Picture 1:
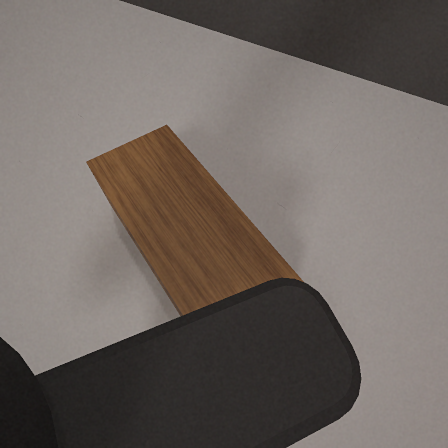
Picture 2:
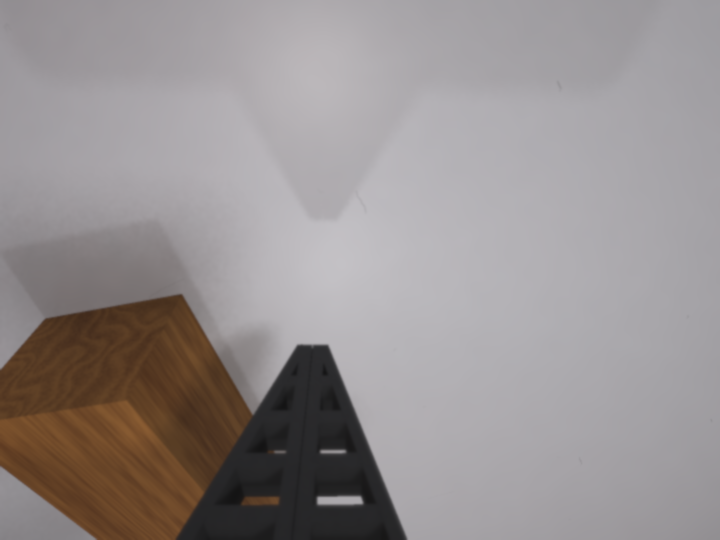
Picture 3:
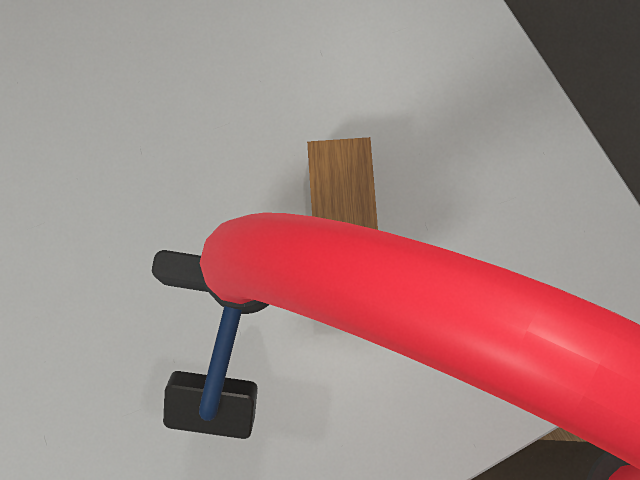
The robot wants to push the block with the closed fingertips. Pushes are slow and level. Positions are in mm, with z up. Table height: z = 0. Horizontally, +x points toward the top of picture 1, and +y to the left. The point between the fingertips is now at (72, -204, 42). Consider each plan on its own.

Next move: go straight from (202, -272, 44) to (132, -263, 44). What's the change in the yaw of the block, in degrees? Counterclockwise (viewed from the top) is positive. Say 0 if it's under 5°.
-22

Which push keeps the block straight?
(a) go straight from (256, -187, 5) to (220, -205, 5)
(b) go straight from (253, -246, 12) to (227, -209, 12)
(a)

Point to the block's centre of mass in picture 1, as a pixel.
(188, 237)

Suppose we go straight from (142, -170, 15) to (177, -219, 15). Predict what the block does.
It slides, and turns clockwise by about 15° (seen from above).

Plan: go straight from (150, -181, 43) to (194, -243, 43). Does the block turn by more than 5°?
Yes

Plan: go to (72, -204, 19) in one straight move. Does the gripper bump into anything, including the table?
No.

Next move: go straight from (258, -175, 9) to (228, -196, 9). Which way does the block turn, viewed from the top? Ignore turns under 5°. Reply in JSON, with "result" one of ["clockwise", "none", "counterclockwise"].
{"result": "none"}

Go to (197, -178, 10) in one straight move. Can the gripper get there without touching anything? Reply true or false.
false

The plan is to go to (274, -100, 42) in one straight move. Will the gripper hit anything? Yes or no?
No
